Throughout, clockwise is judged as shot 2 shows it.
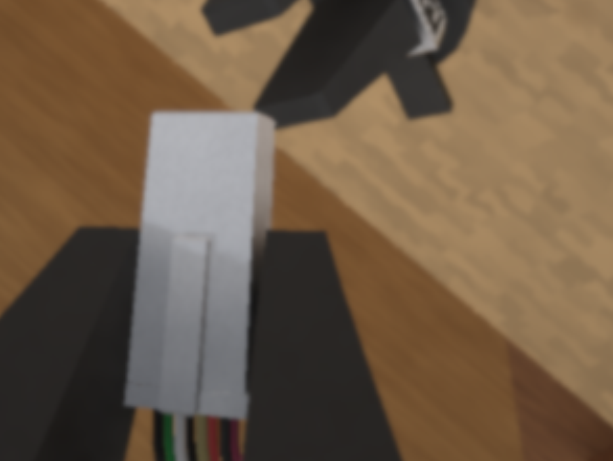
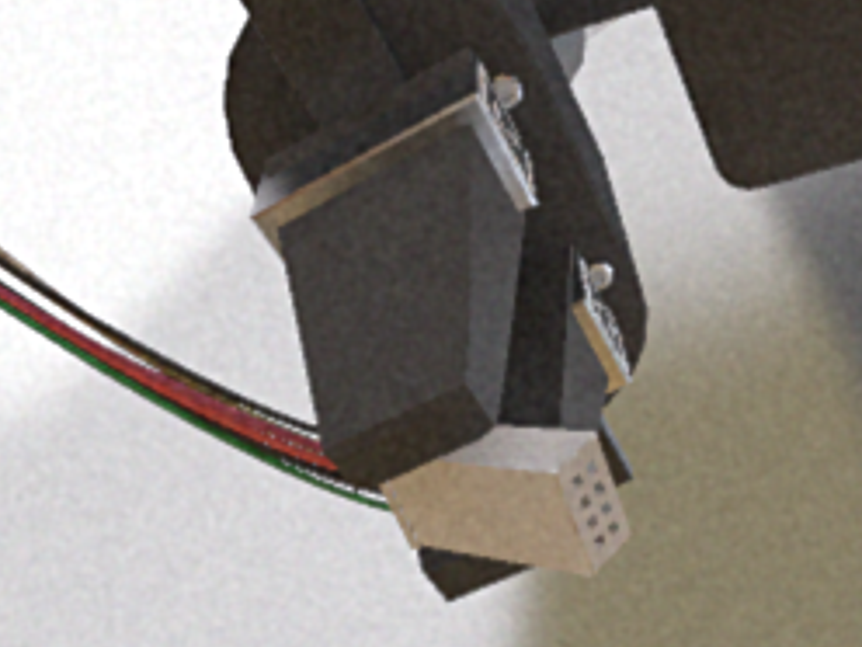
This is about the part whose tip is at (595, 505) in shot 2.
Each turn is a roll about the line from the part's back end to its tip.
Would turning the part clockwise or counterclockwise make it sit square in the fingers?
Counterclockwise
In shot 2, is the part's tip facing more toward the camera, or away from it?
Toward
